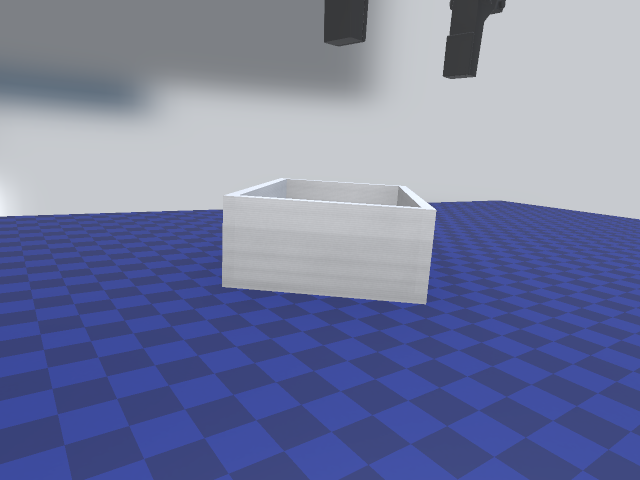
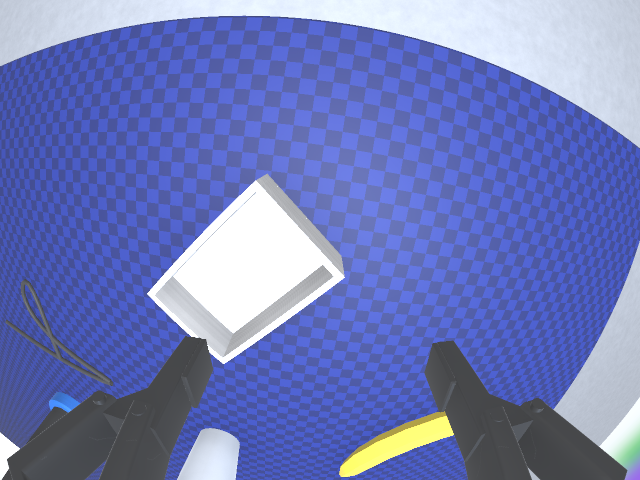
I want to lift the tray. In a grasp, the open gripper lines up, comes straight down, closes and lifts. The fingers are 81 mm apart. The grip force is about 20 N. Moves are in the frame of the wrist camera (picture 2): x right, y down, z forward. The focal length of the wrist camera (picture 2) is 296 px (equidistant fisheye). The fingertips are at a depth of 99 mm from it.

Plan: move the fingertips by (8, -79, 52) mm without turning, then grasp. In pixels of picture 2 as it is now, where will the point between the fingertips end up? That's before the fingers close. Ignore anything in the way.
(334, 171)

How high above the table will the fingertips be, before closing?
15 mm

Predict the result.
A finger hits the tray on the way in.
